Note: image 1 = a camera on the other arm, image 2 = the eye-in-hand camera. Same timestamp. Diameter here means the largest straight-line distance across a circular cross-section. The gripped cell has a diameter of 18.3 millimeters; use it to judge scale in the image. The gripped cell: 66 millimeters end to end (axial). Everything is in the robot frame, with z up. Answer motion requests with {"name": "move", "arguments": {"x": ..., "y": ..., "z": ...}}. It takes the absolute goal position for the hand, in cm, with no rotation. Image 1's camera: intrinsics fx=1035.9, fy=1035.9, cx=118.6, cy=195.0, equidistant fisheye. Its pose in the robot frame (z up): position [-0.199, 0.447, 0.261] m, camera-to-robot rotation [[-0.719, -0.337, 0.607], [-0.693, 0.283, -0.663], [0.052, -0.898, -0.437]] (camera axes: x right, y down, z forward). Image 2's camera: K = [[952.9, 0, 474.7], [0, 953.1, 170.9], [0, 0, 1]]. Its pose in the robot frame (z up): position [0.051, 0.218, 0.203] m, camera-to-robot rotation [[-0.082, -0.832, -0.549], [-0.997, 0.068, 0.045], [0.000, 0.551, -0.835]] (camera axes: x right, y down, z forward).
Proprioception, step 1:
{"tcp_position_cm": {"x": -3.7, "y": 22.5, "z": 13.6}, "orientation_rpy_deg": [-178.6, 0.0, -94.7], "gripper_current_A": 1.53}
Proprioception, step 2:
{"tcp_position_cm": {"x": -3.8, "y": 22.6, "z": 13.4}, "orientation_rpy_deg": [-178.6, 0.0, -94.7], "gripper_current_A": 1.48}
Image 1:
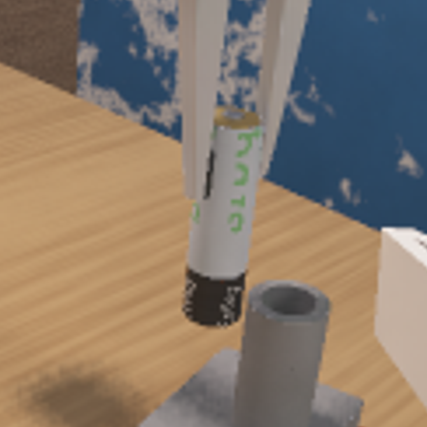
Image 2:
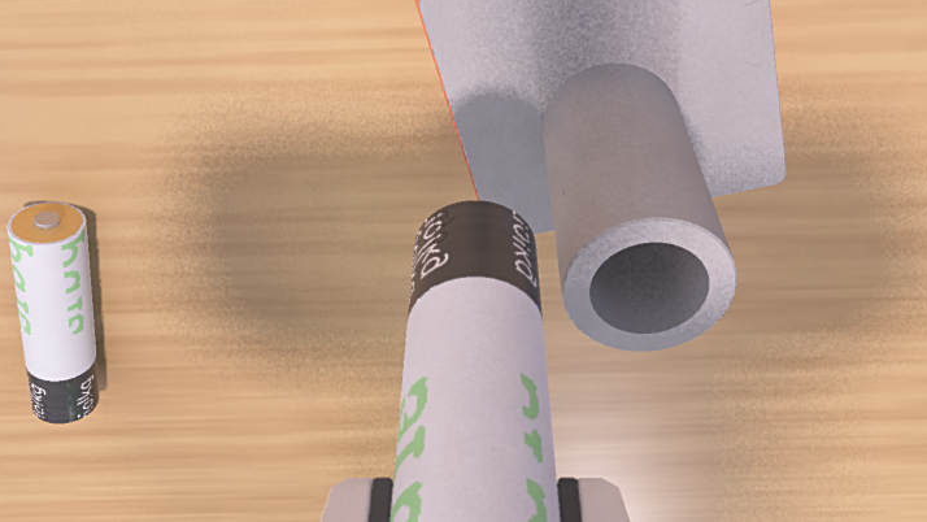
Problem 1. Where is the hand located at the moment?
{"x": -3.8, "y": 22.6, "z": 13.4}
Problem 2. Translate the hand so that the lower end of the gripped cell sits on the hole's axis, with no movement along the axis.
{"name": "move", "arguments": {"x": -4.9, "y": 20.0, "z": 13.4}}
